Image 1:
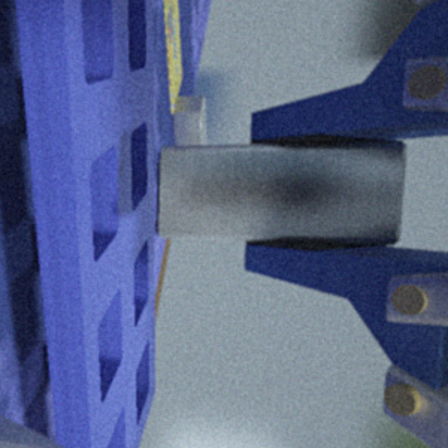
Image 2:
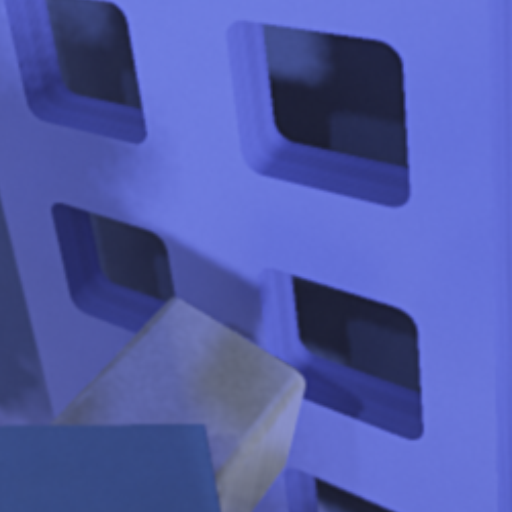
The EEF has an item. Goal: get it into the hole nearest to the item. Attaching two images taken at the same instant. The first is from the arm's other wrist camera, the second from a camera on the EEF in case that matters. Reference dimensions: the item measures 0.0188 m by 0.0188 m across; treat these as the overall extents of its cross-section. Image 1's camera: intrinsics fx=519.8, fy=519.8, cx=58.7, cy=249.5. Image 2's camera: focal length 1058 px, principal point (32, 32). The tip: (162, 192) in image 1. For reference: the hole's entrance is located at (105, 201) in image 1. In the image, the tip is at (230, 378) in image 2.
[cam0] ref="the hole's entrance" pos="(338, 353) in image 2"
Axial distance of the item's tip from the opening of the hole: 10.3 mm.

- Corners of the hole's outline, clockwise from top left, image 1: (88, 164), (116, 143), (119, 231), (94, 266)
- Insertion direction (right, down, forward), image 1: [-0.94, -0.06, 0.34]
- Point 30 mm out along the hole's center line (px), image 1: (258, 206)
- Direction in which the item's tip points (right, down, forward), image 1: [-0.95, -0.04, 0.32]
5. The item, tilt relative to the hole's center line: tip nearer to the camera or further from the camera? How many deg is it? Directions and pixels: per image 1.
1° nearer
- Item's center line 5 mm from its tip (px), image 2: (208, 405)
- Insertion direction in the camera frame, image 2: [0.63, -0.43, 0.64]
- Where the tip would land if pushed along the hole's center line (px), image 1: (116, 191)
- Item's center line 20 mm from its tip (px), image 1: (260, 192)
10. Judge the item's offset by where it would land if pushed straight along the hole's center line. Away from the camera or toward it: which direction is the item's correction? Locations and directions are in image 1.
Toward the camera.
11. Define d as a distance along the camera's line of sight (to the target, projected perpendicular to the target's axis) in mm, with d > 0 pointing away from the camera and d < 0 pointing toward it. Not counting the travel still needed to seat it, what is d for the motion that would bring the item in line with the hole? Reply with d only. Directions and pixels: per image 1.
-9.0
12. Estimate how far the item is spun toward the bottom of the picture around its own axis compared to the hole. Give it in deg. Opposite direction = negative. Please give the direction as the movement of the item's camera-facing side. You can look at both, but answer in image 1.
-16
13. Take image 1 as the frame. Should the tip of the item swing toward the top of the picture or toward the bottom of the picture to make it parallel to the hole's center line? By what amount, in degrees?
1° up
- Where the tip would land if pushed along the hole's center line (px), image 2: (271, 327)
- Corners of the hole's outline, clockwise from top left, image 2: (255, 263), (417, 313), (424, 446), (272, 386)
